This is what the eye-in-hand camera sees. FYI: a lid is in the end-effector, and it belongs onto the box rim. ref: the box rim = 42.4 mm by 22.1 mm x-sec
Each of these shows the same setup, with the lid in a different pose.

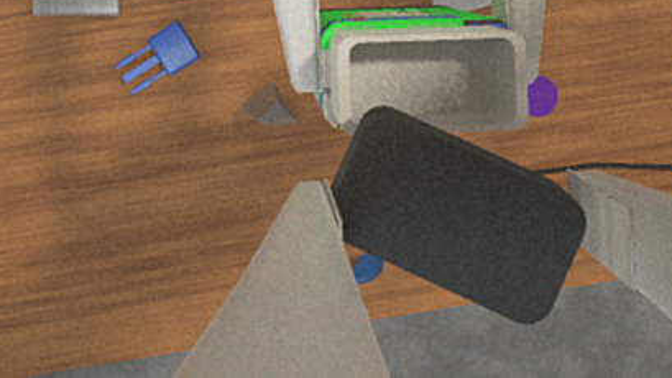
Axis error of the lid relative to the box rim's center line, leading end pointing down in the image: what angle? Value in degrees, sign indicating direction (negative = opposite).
0

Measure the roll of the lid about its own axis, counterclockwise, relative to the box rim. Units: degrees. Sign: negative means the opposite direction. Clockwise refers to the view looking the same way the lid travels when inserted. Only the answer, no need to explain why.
-26

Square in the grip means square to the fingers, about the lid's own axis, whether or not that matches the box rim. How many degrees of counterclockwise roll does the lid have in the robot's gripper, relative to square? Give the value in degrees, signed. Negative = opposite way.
-26

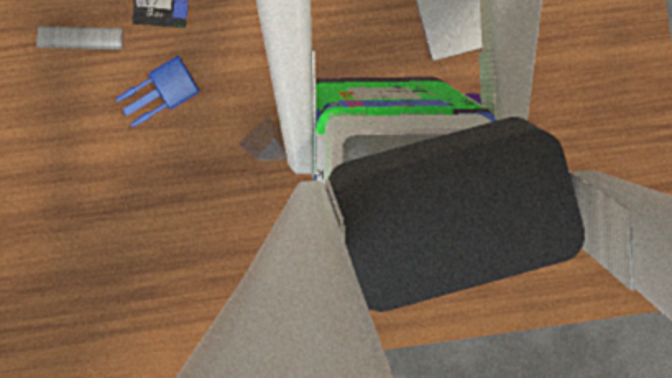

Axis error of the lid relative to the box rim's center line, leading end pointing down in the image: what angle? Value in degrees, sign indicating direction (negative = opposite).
0

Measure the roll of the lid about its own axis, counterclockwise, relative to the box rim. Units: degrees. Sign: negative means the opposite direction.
+14

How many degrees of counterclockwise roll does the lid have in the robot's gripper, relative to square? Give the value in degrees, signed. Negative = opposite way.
+13
